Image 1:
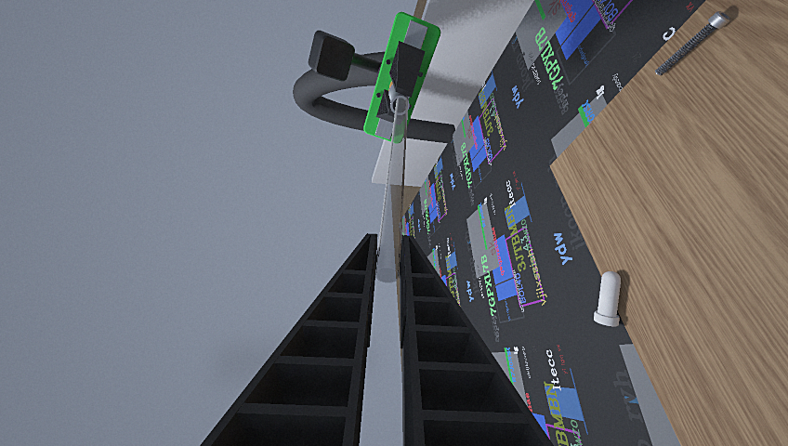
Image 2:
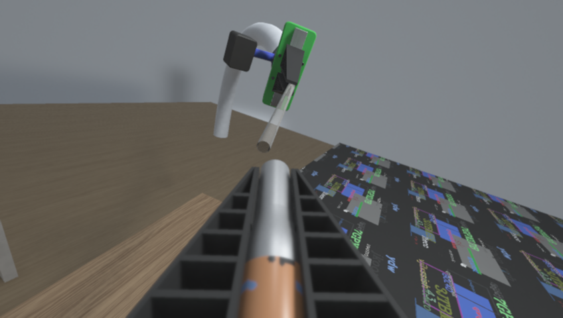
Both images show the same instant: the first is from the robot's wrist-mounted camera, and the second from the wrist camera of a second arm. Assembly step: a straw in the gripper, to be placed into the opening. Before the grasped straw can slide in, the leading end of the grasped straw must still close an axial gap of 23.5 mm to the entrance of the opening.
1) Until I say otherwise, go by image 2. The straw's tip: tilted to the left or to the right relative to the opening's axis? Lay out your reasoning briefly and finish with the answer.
Tip at (263, 147)
50 mm back along its center line: (276, 117)
If it were straight, that would be at (267, 116)
The difference has a component of 9.9 px to the right
At about 1.25 px/mm, that's 9.9 / 1.25 = 7.9 mm
Its rear end leans asin(7.9 / 50) = 9° that way, so its tip points to the left
Final answer: Left
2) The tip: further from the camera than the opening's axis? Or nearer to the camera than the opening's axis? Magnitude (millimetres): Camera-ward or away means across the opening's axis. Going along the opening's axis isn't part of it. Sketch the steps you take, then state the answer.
Tip at (263, 147), opening at (274, 171)
Gap along the axis ≈ 23.5 mm
Pushed straight in, it lands at (260, 169)
Its miss has a component of 1.3 px nearer to the camera
Scale that way ≈ 1.55 px/mm
Offset = 1.3 / 1.55 = 0.8 mm
Final answer: Nearer, 0.8 mm
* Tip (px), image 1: (402, 102)
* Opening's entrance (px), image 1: (399, 105)
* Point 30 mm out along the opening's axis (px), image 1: (400, 114)
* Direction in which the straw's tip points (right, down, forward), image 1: [0.05, -0.66, 0.75]
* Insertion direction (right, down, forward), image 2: [0.01, 0.54, -0.84]
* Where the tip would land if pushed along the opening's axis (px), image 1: (401, 95)
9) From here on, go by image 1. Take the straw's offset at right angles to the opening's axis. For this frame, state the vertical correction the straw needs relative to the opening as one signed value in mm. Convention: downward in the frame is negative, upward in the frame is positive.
-7.3 mm
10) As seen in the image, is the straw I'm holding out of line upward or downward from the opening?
upward
